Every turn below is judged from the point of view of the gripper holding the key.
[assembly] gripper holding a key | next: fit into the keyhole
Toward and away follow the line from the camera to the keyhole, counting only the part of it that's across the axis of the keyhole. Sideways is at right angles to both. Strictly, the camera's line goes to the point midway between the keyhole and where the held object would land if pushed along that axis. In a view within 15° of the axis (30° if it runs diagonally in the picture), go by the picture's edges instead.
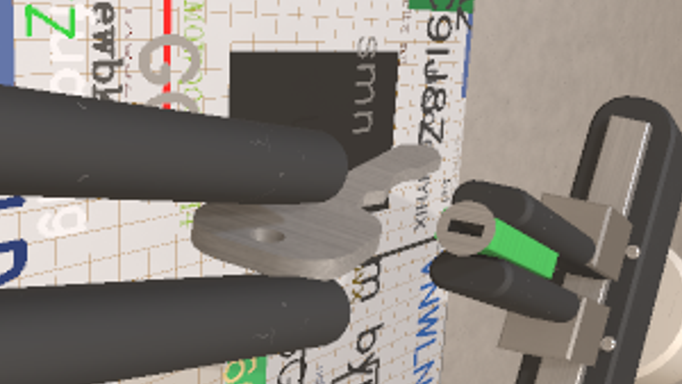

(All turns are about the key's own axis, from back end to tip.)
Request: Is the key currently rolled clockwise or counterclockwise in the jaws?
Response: clockwise
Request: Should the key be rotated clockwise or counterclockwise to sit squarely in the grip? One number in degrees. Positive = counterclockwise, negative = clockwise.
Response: 22.3
